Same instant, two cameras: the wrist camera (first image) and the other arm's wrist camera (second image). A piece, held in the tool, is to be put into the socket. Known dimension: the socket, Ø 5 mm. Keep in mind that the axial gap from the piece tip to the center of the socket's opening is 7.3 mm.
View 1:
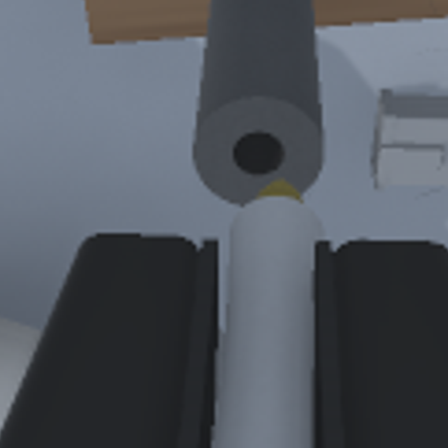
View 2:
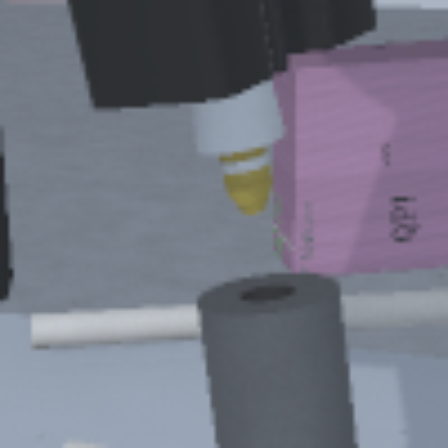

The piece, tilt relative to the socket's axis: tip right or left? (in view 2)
right
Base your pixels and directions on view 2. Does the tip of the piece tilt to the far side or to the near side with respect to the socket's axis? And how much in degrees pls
far side, 1.2°
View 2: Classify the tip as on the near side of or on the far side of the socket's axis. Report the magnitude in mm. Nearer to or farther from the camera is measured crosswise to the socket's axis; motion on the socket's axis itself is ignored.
far side, 2.6 mm
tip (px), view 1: [280, 188]
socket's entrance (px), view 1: [258, 153]
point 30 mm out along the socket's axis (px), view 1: [253, 409]
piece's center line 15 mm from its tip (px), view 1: [272, 304]
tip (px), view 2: [254, 211]
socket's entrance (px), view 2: [267, 293]
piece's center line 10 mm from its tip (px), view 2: [234, 108]
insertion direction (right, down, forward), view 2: [0.17, 0.94, 0.28]
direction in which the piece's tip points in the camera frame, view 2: [0.24, 0.93, 0.29]
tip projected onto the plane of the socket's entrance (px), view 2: [263, 286]
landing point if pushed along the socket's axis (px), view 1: [279, 141]
